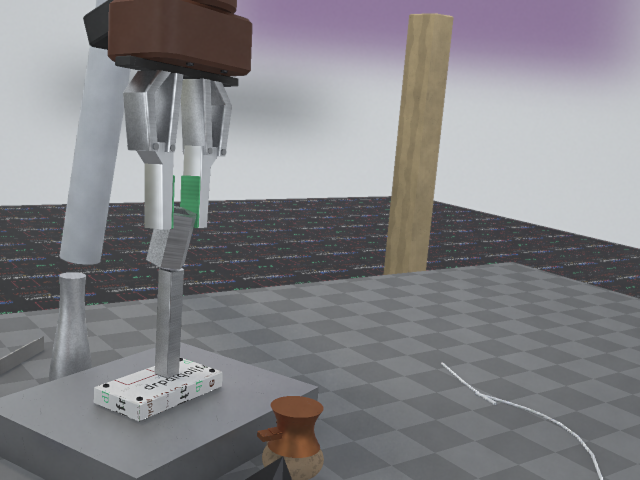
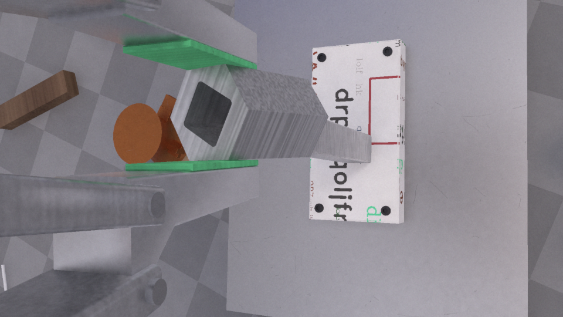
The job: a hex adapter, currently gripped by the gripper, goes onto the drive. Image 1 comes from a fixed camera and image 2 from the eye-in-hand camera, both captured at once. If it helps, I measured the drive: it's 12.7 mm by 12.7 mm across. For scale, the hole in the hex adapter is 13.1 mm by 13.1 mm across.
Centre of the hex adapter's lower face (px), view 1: (165, 262)
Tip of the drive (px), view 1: (171, 268)
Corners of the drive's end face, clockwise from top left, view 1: (160, 267), (171, 265), (182, 268), (171, 270)
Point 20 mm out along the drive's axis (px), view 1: (172, 239)
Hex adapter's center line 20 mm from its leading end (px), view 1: (172, 235)
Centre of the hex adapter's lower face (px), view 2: (291, 119)
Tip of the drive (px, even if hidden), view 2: (287, 131)
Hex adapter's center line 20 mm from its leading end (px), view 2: (250, 116)
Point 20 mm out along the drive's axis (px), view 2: (259, 124)
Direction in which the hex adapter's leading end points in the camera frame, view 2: [0.59, -0.02, 0.81]
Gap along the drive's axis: 3.9 mm
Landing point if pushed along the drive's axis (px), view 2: (296, 121)
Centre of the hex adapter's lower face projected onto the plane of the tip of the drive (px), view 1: (165, 267)

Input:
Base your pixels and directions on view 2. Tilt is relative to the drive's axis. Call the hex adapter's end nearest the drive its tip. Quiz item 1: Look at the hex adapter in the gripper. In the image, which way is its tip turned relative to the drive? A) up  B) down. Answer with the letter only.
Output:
A

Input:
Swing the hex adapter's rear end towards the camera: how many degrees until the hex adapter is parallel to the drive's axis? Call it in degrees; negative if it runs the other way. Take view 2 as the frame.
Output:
+9

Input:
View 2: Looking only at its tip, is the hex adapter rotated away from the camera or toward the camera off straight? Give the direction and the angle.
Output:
Toward the camera, 9°

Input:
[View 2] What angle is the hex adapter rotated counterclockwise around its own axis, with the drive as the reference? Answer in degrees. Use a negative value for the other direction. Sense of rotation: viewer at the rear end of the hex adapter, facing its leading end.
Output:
-29

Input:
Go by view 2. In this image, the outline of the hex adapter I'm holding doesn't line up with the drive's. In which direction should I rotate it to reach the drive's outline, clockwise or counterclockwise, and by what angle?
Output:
Counterclockwise, 29°.

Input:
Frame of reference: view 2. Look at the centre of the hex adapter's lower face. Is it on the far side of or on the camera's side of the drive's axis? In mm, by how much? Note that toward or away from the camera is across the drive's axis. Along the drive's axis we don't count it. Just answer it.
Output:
1.9 mm to the camera's side

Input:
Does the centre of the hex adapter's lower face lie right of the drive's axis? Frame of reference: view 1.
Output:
No

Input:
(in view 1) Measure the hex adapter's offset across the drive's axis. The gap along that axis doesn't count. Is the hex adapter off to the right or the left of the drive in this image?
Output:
The left
